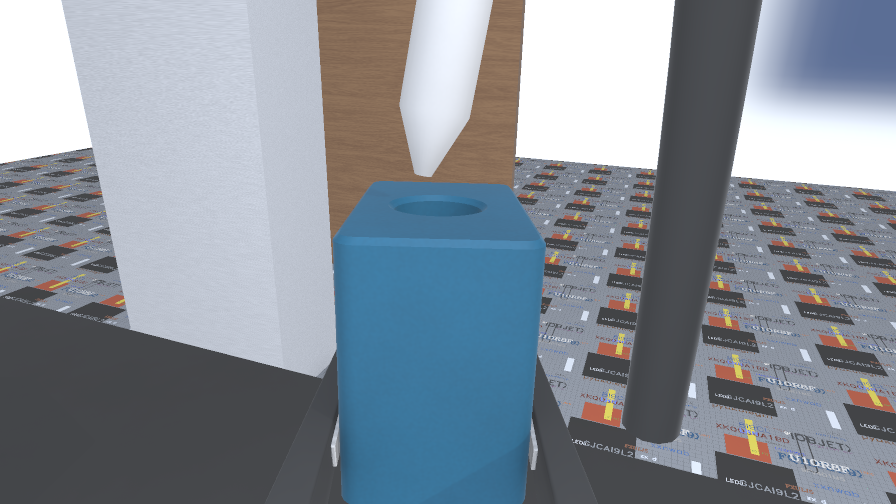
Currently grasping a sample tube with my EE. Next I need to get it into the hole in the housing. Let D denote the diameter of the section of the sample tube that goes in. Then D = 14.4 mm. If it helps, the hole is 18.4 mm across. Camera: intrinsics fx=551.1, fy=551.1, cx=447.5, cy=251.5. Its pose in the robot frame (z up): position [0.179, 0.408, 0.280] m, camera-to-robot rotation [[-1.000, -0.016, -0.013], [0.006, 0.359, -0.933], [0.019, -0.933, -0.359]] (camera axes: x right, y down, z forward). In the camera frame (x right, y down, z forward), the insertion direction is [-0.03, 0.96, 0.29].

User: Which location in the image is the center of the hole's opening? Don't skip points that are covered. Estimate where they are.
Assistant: [438, 204]
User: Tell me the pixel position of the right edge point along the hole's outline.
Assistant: [482, 205]
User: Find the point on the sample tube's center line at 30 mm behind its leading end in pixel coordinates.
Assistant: [450, 22]
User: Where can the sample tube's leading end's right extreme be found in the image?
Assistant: [431, 176]
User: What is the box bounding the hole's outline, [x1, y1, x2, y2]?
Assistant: [393, 196, 482, 215]
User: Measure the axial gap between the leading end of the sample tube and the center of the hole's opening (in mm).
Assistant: 5.9 mm
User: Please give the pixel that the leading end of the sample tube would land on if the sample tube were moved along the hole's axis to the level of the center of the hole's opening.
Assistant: [422, 202]
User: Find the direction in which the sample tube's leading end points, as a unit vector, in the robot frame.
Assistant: [0.17, 0.09, -0.98]
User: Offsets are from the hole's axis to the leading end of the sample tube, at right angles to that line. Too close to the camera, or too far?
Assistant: Too far.
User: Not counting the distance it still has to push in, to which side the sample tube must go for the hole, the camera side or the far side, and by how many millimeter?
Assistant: To the camera side, 1.5 mm.
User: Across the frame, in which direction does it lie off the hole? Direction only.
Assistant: left
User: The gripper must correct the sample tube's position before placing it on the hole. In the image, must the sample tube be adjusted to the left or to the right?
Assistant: To the right
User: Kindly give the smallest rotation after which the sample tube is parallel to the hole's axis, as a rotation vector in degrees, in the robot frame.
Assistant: [-2, 9, 1]
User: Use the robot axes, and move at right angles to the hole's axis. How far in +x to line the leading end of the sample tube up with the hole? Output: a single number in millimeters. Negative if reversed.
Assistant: -3.3
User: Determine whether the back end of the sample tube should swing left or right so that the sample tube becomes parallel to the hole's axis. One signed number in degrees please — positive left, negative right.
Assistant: 9
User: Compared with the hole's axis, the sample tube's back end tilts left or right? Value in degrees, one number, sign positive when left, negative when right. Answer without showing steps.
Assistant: -9
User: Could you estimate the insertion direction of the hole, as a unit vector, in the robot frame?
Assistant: [0.01, 0.07, -1.00]
